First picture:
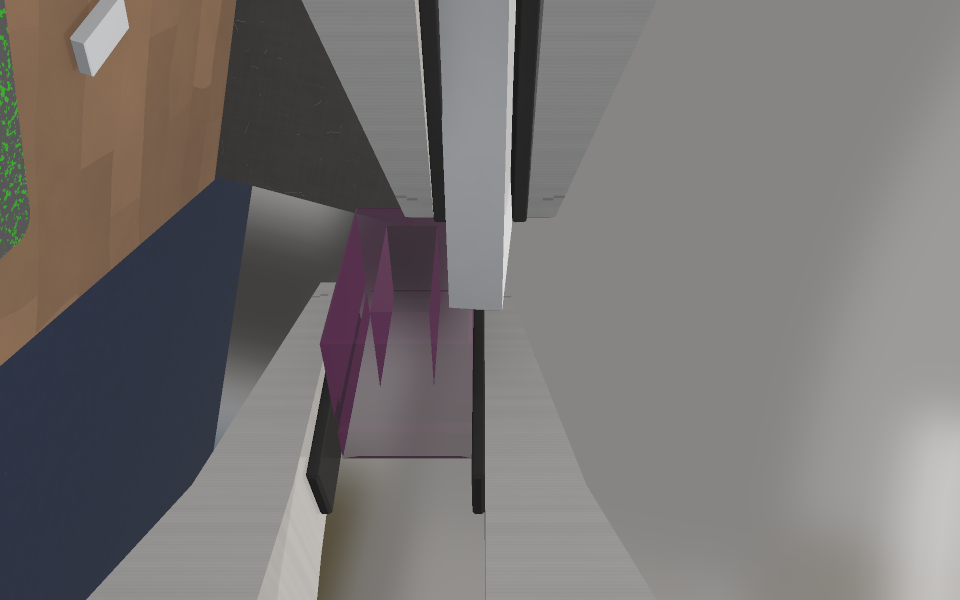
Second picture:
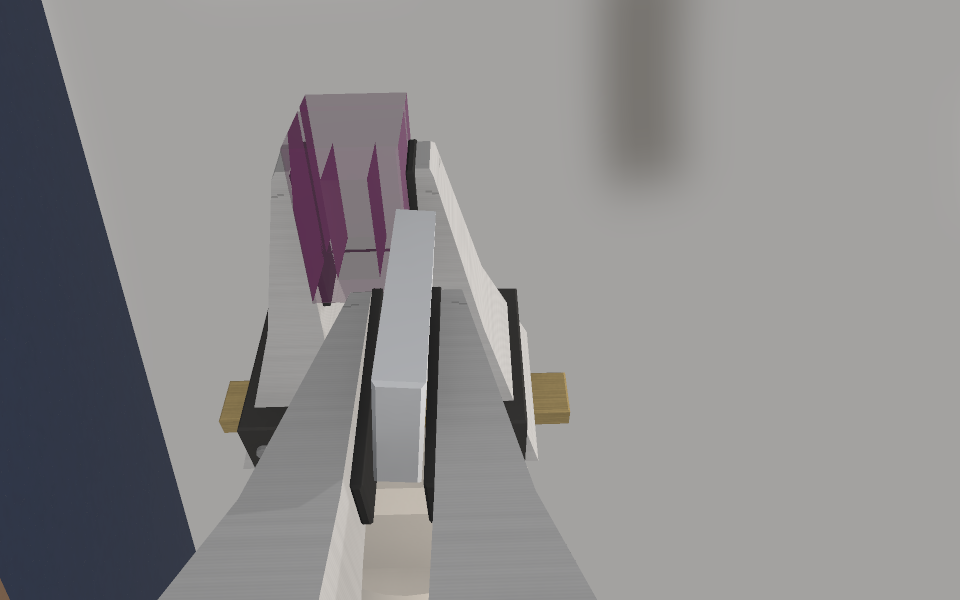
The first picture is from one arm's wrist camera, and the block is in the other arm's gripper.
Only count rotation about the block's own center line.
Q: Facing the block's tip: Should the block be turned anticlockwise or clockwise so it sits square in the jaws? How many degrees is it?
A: Clockwise, 6°

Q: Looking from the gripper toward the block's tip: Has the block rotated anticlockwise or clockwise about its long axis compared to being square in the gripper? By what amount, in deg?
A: Clockwise, 6°

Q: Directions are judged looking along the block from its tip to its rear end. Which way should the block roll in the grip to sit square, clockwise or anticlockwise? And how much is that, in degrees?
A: Clockwise, 6°
